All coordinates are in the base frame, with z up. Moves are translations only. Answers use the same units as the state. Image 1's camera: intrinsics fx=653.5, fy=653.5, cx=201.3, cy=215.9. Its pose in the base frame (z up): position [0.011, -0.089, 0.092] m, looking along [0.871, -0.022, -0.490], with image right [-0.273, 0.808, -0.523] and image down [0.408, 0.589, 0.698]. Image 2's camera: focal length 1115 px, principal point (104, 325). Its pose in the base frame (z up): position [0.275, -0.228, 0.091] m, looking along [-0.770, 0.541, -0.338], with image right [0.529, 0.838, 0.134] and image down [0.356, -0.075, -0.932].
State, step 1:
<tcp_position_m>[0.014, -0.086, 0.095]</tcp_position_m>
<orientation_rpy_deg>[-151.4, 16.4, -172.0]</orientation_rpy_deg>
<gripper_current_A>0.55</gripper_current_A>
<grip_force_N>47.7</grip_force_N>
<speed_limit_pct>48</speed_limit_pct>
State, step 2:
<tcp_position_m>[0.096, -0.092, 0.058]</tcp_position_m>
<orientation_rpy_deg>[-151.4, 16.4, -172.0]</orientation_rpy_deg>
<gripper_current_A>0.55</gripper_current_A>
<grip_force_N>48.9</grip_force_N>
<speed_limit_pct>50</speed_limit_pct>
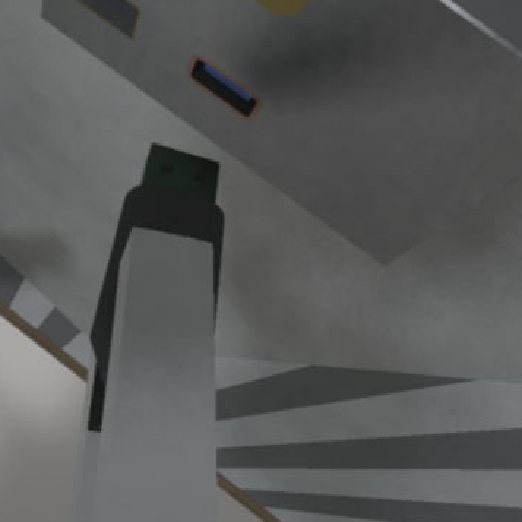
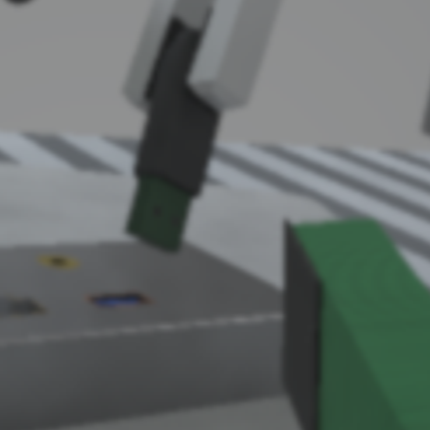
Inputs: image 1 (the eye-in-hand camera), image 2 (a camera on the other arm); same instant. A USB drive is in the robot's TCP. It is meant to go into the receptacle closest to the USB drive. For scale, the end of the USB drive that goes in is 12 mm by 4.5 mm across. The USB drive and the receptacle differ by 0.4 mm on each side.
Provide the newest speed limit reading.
50%
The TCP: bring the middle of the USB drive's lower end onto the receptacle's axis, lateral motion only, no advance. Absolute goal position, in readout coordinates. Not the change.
[0.091, -0.094, 0.058]
